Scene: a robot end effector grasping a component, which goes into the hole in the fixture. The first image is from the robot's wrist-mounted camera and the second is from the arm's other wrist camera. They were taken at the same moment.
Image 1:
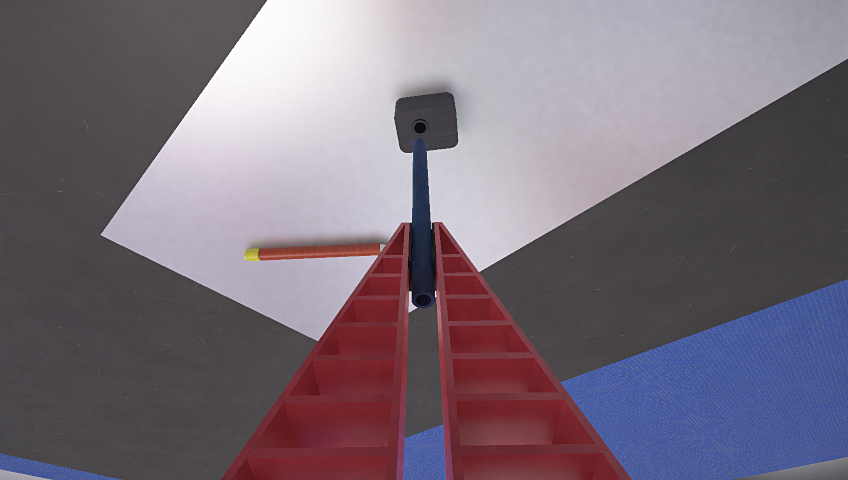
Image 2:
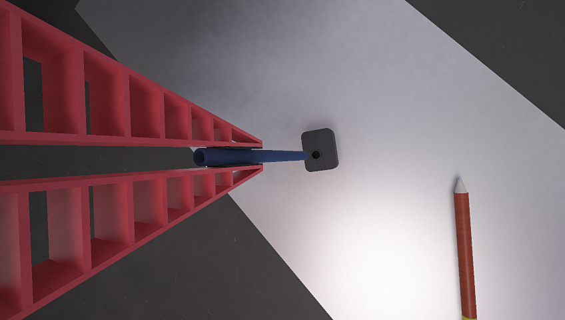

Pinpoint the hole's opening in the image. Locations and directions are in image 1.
(420, 128)
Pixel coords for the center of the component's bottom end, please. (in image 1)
(419, 144)
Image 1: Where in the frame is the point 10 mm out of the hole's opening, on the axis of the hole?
(420, 135)
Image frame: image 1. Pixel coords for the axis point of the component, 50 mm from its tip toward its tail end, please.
(420, 185)
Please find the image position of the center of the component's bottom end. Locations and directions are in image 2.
(304, 155)
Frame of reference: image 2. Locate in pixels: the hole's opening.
(315, 154)
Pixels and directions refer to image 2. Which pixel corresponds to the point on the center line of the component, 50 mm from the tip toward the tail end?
(279, 156)
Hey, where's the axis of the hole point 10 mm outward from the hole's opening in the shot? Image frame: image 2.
(313, 154)
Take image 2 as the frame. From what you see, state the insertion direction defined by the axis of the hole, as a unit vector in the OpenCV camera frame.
[0.30, -0.02, 0.95]
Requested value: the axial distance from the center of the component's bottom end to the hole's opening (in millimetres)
29 mm
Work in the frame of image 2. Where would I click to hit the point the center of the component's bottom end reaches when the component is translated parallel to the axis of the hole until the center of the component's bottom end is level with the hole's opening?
(310, 155)
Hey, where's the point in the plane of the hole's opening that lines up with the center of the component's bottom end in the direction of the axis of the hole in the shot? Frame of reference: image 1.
(419, 120)
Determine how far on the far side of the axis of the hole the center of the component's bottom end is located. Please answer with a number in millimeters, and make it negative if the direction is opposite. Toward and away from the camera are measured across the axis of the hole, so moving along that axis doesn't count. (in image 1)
-5
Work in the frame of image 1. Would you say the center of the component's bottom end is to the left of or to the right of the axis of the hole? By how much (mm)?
0 mm
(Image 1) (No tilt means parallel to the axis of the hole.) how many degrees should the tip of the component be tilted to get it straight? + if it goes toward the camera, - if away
+7°
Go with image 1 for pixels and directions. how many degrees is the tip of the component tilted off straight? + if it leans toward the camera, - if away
-7°
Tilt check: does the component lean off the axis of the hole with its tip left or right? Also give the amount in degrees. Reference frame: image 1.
0 deg
